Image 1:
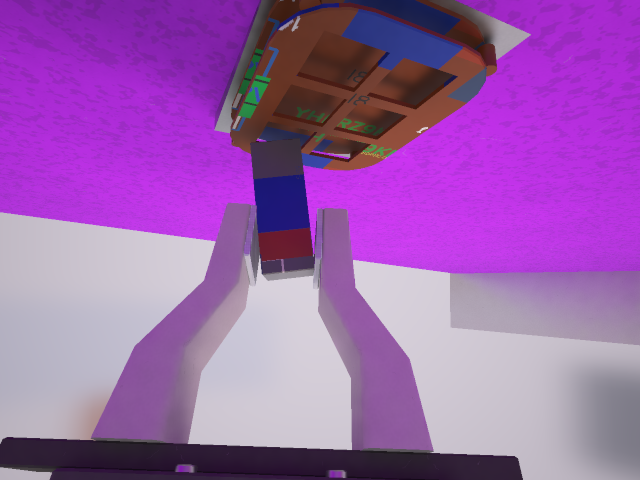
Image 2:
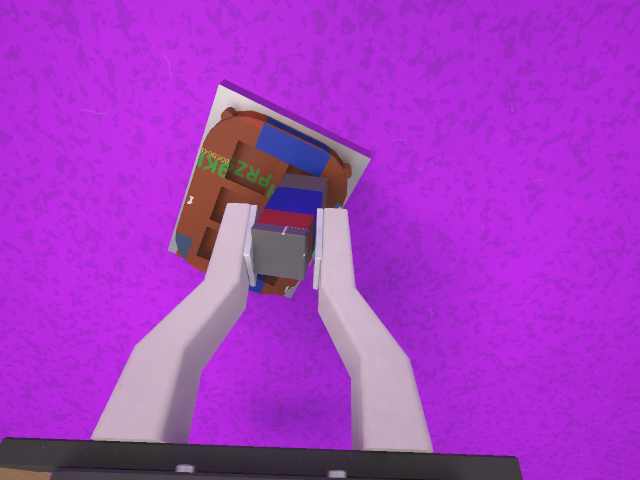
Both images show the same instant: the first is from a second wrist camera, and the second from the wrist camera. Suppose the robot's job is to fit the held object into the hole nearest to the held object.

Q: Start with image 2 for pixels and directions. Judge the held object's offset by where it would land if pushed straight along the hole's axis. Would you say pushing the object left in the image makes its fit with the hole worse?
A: No

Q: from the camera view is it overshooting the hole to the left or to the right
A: to the right

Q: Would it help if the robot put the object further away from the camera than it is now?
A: Yes

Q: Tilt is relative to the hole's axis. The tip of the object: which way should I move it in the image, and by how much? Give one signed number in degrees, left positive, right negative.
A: 7°

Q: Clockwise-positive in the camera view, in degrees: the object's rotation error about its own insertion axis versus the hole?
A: -22°

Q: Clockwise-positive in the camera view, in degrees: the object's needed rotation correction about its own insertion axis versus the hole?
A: 22°
